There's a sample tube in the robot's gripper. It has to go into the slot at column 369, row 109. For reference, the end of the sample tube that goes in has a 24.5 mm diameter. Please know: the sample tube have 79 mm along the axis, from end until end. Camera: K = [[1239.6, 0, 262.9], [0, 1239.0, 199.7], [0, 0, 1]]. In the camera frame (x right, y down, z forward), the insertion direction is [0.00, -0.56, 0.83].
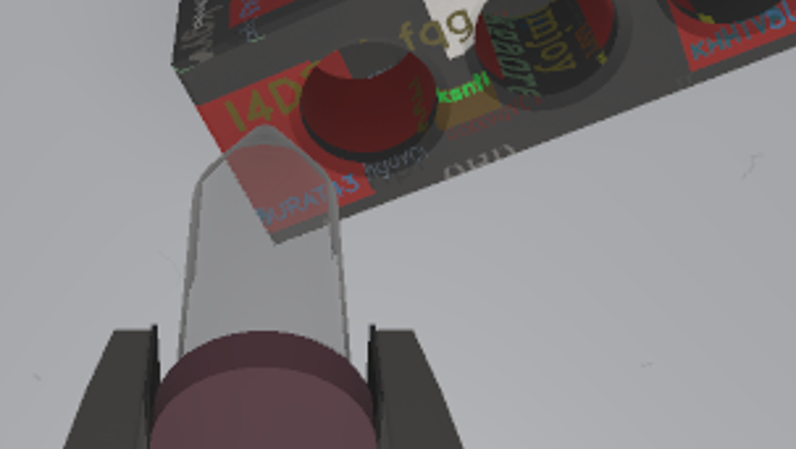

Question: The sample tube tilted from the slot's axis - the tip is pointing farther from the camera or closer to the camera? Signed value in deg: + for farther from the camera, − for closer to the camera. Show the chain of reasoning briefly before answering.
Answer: Tip at [265, 139]
50 mm back along its center line: [264, 312]
If it were straight, that would be at [265, 312]
The difference has a component of 0.2 px closer to the camera
At about 5.25 px/mm, that's 0.2 / 5.25 = 0.0 mm
Its rear end leans asin(0.0 / 50) = 0° that way
So: 0
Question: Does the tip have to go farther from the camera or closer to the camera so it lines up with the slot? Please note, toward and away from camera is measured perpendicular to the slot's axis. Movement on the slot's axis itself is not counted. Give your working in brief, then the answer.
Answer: Tip at [265, 139], slot at [369, 109]
Gap along the axis ≈ 0.2 mm
Pushed straight in, it lands at [265, 139]
Its miss has a component of 21.7 px farther from the camera
Scale that way ≈ 4.77 px/mm
Offset = 21.7 / 4.77 = 4.5 mm
So: closer
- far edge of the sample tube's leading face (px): [266, 153]
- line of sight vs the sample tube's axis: 31°
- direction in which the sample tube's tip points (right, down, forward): [0.00, -0.56, 0.83]
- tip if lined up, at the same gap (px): [369, 110]
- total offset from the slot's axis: 19.7 mm
